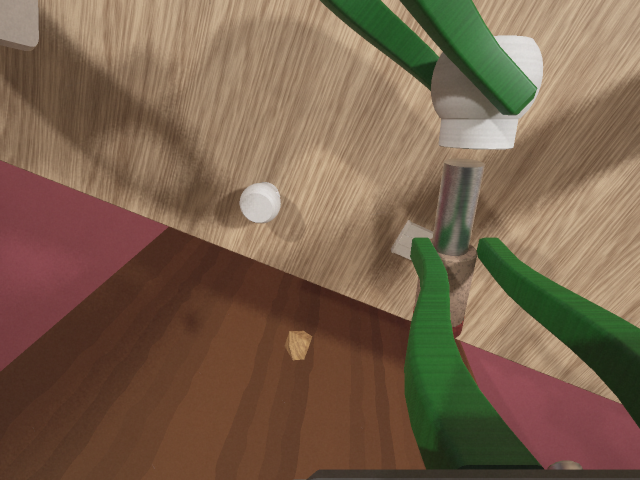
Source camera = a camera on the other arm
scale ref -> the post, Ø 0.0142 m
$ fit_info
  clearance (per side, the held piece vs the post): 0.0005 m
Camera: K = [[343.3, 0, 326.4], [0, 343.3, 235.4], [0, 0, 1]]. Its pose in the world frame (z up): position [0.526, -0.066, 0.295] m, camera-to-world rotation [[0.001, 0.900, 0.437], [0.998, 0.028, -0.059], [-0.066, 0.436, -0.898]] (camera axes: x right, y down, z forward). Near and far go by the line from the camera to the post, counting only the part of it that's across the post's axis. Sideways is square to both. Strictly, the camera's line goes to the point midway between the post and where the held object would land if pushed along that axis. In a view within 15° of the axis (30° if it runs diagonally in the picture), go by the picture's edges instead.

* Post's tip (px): [464, 162]
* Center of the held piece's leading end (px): [474, 146]
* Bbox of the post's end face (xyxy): [443, 158, 485, 167]
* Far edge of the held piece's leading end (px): [474, 144]
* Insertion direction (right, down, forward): [0.00, 0.90, 0.43]
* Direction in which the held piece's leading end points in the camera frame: [0.00, 0.94, 0.33]
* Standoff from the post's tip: 5.4 mm
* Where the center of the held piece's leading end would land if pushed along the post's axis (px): [471, 161]

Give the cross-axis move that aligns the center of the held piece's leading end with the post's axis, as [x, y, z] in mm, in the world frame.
[0.0, -3.5, 2.5]

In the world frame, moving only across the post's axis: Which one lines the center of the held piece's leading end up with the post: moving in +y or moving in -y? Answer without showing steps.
-y

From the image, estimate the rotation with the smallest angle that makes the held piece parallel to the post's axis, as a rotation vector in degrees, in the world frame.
[0, 6, 0]

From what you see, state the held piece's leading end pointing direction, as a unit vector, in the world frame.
[0.99, 0.00, 0.12]

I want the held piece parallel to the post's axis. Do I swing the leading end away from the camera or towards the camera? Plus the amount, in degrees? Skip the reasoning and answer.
Away, 5.7°

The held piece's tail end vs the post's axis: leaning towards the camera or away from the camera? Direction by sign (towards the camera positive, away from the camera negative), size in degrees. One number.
-5.7

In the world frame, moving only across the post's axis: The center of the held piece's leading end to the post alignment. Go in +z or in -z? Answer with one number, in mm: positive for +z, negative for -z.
2.5

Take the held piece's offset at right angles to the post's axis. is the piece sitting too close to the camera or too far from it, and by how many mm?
too far from the camera, 3.5 mm

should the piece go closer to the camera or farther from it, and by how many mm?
closer to the camera, 3.5 mm

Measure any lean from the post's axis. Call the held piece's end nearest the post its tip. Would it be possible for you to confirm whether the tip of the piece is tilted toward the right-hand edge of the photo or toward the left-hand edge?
It is tilted toward the right-hand edge.

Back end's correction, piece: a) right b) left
a
